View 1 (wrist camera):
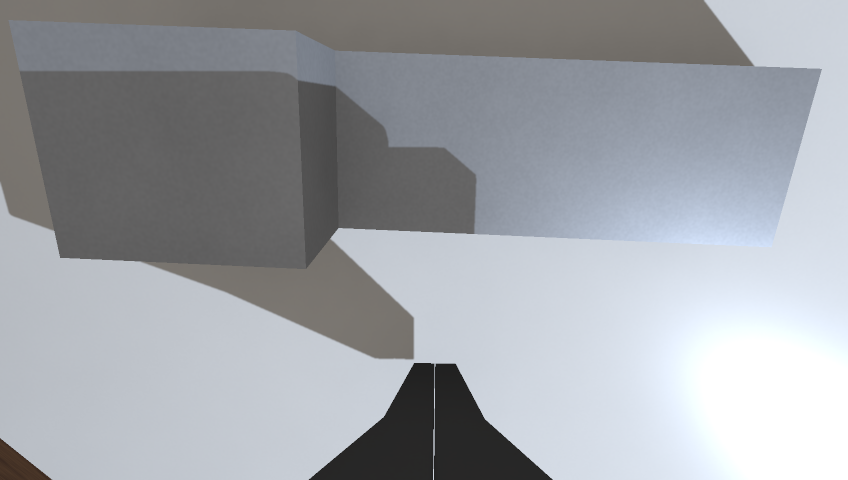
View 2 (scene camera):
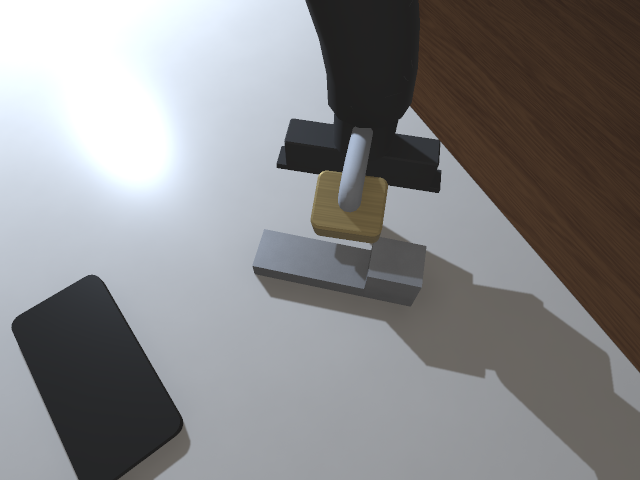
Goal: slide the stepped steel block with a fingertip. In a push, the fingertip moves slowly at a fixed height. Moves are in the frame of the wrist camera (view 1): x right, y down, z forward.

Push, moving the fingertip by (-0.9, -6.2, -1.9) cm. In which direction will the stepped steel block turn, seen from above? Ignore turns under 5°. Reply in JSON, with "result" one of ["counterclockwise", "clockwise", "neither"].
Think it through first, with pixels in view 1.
The push goes from (434, 383) to (395, 139).
In view 1, it goes mostly up.
The center of mass is at (393, 145).
The push's line passes through the center of mass.
Pushing up, through the center of mass, slides it with almost no turn.
Answer: {"result": "neither"}
